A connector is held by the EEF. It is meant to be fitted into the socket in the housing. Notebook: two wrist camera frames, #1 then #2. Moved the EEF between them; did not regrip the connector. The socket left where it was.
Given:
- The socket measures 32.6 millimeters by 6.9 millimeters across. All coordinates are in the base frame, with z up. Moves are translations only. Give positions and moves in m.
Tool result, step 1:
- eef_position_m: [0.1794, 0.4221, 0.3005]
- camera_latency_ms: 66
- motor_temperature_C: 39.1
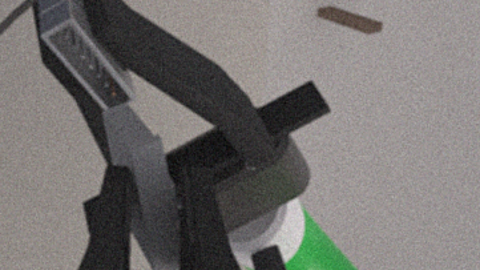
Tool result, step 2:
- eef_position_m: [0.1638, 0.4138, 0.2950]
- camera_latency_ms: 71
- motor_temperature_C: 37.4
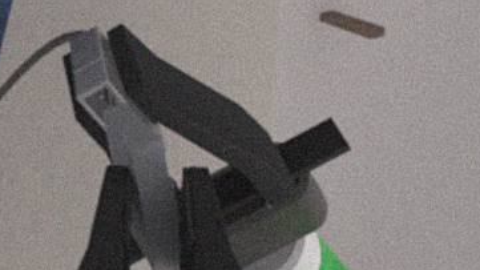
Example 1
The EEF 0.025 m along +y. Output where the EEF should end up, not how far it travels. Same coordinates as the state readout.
[0.1638, 0.4388, 0.2950]
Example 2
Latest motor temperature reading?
37.4 C
